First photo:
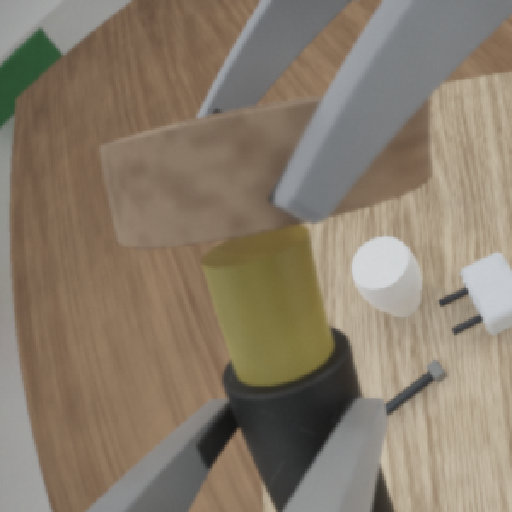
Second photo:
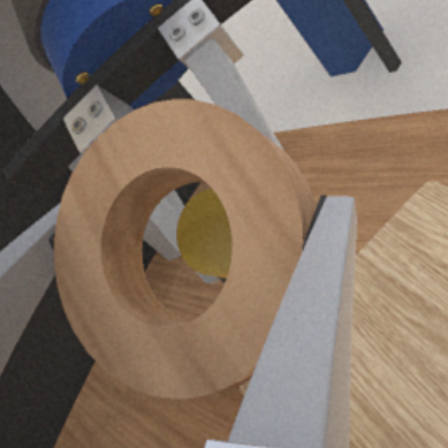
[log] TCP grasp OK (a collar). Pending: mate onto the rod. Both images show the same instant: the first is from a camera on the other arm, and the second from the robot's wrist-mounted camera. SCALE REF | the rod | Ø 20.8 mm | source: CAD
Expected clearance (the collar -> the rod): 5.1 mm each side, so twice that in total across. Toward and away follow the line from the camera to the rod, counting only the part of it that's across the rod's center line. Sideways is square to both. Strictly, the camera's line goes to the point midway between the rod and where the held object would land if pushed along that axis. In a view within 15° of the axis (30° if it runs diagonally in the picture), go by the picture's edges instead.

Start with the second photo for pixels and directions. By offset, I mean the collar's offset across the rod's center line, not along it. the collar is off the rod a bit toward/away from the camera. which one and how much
toward, 1.5 mm
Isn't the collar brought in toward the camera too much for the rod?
Yes
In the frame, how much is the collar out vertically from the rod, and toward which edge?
5.3 mm, toward the bottom edge
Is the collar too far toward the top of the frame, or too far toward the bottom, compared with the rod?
Too far toward the bottom
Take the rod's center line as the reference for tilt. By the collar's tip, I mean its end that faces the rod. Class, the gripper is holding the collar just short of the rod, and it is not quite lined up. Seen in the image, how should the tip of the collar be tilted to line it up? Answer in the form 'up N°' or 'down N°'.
down 3°
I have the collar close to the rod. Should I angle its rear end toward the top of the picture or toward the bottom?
Top
